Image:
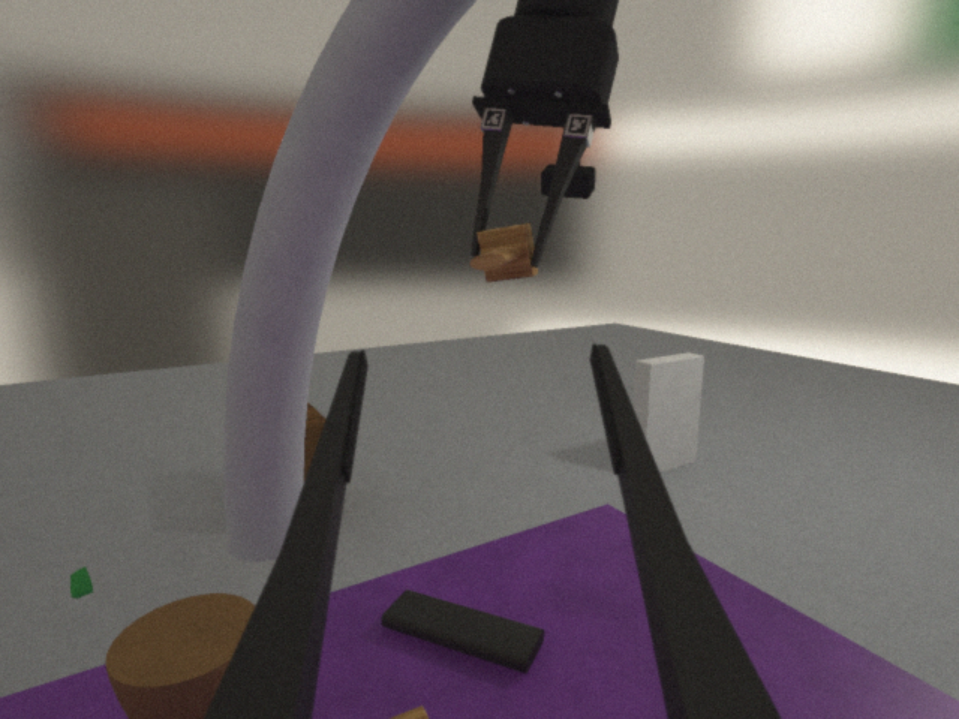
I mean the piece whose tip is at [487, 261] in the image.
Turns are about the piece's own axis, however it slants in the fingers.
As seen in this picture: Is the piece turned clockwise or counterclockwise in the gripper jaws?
counterclockwise
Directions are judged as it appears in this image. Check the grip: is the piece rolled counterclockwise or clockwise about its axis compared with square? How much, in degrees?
counterclockwise, 16°
